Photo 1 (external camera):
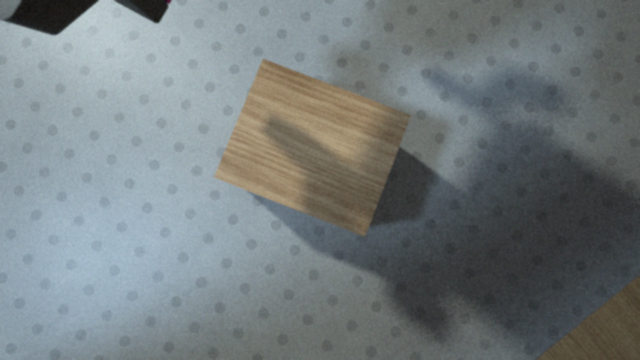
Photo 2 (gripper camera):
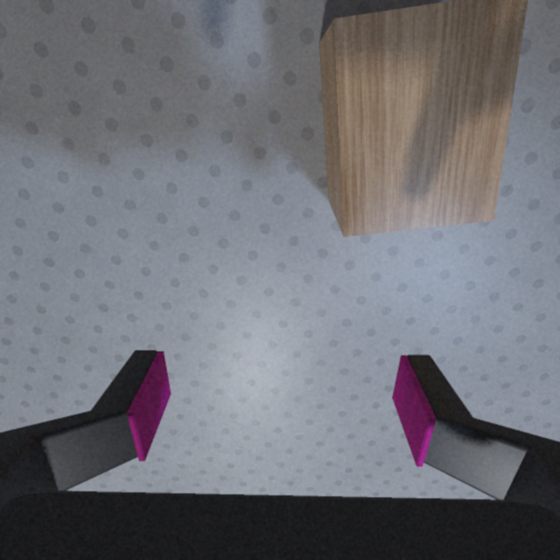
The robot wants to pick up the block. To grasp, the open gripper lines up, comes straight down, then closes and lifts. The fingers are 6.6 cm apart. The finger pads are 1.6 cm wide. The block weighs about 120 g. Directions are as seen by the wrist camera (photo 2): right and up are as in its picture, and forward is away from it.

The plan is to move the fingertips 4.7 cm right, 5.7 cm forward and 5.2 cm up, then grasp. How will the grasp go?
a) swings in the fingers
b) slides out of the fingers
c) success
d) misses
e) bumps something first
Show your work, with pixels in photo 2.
Open fingertips: (312, 225) and (459, 227)
Their height above the table: 2.5 cm
Way in: clear.
The fingers overlap it by 2.8 cm from their tips.
They meet a corner or a slope.
That's too steep for friction to hold.
Answer: b

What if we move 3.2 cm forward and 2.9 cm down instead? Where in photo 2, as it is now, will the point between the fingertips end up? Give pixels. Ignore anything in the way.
(281, 429)

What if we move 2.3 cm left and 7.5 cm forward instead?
(235, 334)

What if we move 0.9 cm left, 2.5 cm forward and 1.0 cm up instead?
(255, 328)

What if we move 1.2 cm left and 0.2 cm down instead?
(241, 383)

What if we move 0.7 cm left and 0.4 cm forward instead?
(258, 370)
